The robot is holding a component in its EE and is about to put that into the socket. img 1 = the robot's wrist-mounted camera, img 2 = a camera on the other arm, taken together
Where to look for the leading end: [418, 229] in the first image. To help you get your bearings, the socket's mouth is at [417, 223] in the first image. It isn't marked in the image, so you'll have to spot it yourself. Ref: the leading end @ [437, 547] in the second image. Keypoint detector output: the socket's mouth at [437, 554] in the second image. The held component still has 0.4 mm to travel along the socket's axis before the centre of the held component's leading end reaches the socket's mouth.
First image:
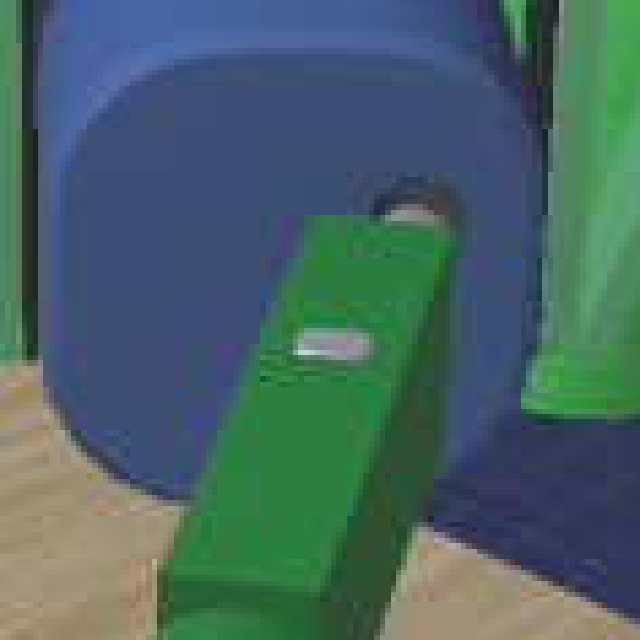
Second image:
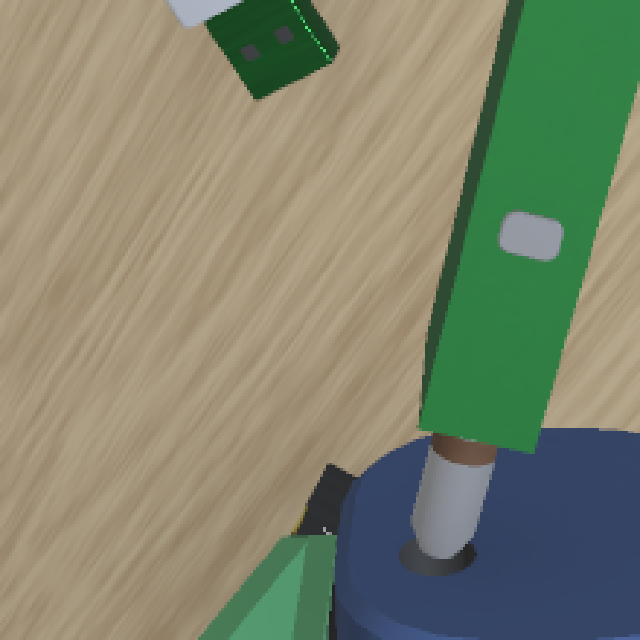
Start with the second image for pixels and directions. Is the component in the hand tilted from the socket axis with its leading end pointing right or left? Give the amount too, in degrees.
14 degrees left
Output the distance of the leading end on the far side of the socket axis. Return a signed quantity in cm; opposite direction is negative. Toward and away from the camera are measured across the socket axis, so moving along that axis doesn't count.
0.01
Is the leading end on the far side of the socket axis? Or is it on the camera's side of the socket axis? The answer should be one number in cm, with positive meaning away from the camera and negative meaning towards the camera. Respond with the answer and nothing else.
0.01
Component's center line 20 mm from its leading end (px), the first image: [338, 436]
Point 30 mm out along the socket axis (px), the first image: [474, 548]
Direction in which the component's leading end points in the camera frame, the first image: [0.24, -0.61, 0.76]
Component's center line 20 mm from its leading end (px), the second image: [520, 231]
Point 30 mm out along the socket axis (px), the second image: [421, 43]
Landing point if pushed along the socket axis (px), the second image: [437, 553]
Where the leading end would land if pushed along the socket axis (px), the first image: [417, 225]
